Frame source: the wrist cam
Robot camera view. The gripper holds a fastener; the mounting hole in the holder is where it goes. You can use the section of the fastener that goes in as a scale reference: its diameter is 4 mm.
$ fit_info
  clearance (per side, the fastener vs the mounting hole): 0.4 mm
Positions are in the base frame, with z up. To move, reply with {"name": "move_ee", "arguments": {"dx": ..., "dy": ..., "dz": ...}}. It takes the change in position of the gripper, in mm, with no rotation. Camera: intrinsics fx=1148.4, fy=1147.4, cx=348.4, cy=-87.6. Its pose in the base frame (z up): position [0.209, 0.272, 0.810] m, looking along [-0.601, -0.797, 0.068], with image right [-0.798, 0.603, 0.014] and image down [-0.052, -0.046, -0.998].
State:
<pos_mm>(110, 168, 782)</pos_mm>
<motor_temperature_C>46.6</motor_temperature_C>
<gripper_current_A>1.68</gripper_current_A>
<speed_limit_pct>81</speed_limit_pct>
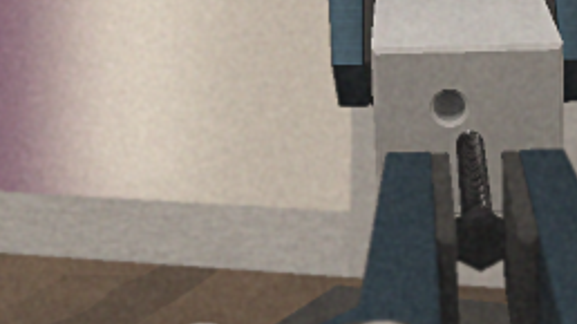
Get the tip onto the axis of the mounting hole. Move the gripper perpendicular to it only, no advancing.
{"name": "move_ee", "arguments": {"dx": 2, "dy": -2, "dz": 0}}
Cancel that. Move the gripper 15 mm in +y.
{"name": "move_ee", "arguments": {"dx": 0, "dy": 15, "dz": 0}}
